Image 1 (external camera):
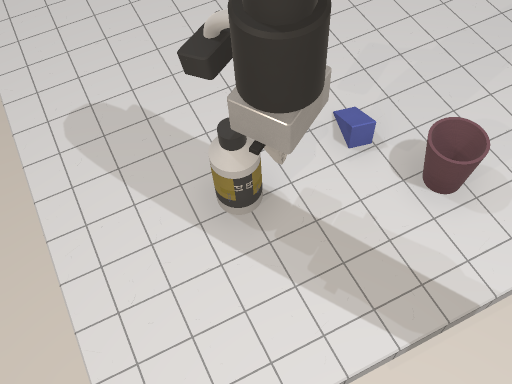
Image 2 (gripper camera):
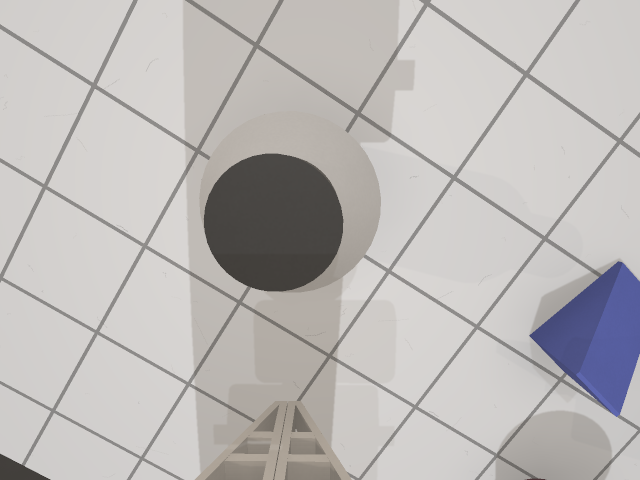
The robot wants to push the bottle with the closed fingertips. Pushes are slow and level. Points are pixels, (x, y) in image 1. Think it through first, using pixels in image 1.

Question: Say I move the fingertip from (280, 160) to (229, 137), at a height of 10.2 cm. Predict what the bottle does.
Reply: Center of mass: (236, 169)
The push is 10.2 cm up, and the edge of the base is 2.7 cm past the center of mass.
Tipping takes table friction over about 0.3, and most tables have more.
Answer: It starts to tip over.
